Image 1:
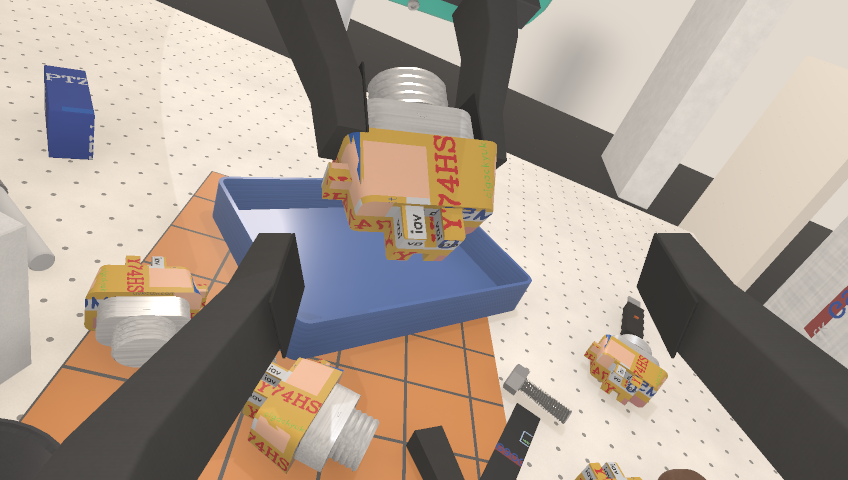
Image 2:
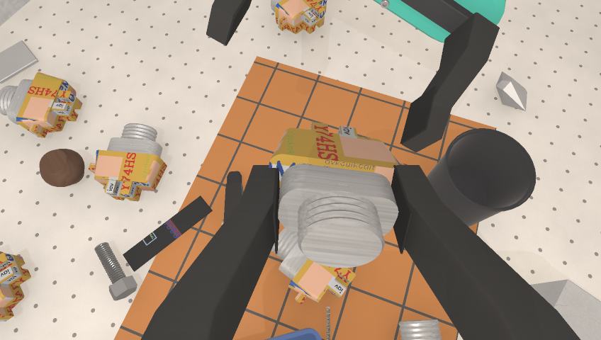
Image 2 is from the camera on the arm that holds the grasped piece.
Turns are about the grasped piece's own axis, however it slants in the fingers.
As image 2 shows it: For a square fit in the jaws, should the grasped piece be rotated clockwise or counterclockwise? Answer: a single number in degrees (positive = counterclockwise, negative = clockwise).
9
